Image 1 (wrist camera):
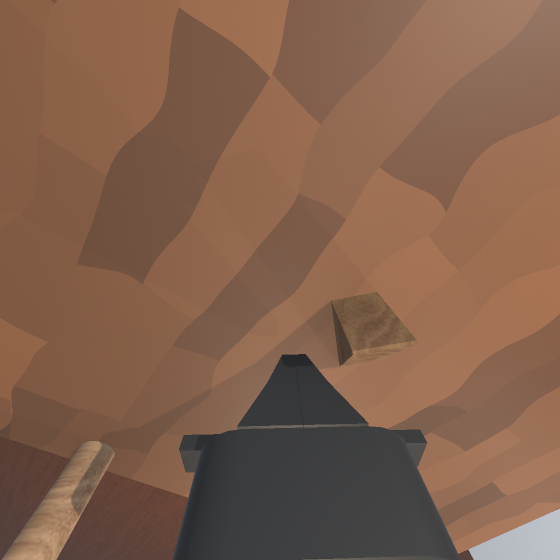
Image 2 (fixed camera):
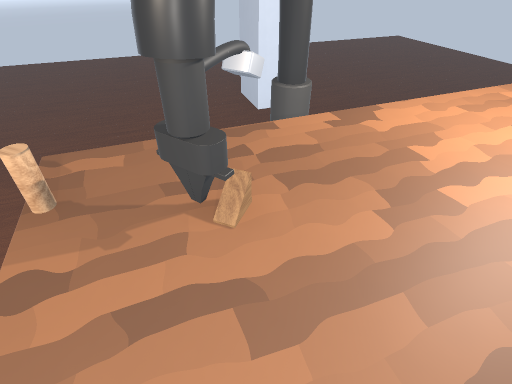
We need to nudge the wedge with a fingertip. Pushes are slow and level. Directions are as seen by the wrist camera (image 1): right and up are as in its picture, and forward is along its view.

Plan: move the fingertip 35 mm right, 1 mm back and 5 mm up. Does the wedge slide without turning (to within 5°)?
No.

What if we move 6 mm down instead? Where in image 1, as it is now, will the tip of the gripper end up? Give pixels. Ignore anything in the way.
(293, 369)
